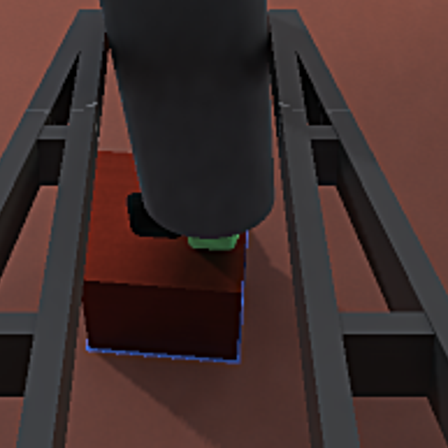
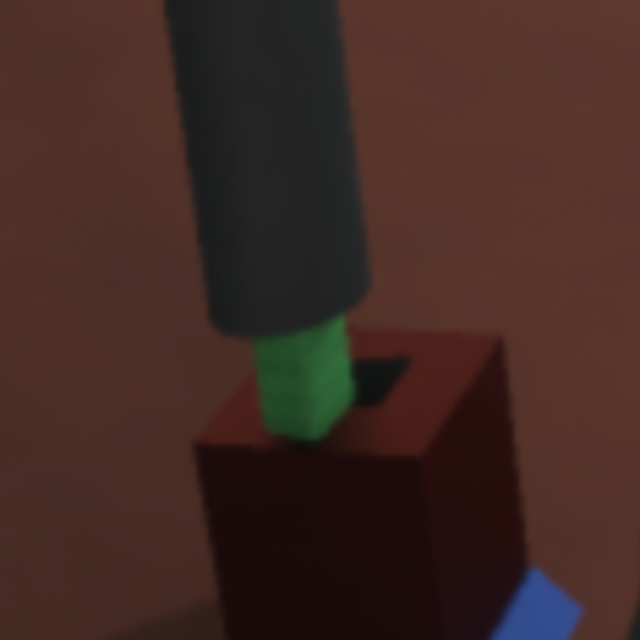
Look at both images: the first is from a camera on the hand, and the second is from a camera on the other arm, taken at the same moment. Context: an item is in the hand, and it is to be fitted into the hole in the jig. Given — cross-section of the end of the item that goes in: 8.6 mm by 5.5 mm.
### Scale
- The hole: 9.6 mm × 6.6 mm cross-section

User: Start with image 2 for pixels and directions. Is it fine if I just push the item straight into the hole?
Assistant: No. Tilt the item's rear end 4° toward the camera, pivoting on its tip. Shift the item 4.9 mm right and 6.2 mm away from the camera. Then slide it straight in.
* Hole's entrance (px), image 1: (158, 215)
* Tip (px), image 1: (213, 231)
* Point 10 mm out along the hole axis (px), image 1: (157, 181)
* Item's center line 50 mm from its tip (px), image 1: (186, 23)
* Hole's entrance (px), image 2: (361, 380)
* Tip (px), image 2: (306, 417)
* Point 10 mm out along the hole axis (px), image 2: (346, 274)
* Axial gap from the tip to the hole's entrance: 0.4 mm
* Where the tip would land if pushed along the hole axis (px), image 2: (307, 421)
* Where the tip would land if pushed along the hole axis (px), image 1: (213, 232)
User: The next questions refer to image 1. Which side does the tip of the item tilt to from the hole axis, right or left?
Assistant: Right
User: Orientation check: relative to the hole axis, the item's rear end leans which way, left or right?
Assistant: Left
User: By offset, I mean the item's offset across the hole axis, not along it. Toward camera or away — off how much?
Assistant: 2.6 mm toward the camera.
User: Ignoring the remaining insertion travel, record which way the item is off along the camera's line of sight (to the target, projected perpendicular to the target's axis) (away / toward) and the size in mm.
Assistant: Toward, 2.6 mm
